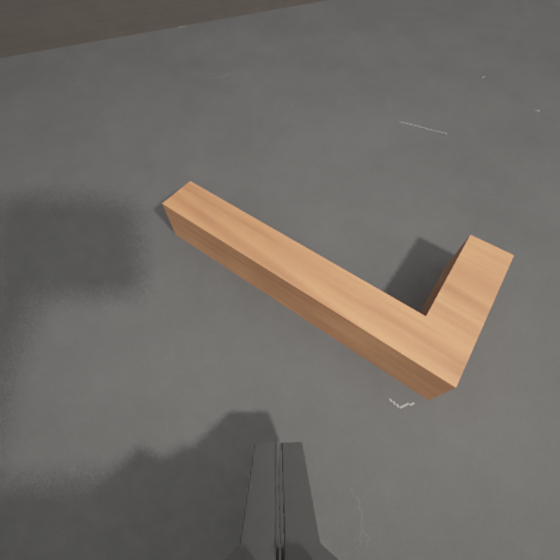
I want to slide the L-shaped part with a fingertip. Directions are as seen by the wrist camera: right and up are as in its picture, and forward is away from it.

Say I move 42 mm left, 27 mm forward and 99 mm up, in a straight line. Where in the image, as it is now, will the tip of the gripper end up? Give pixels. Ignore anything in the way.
(175, 175)

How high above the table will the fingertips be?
44 mm

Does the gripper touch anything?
No.

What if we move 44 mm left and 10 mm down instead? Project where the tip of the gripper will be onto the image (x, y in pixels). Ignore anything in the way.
(143, 483)

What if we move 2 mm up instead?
(278, 448)

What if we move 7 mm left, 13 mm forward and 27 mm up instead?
(259, 358)

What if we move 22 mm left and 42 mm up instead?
(211, 325)

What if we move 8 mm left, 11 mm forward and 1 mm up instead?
(256, 435)
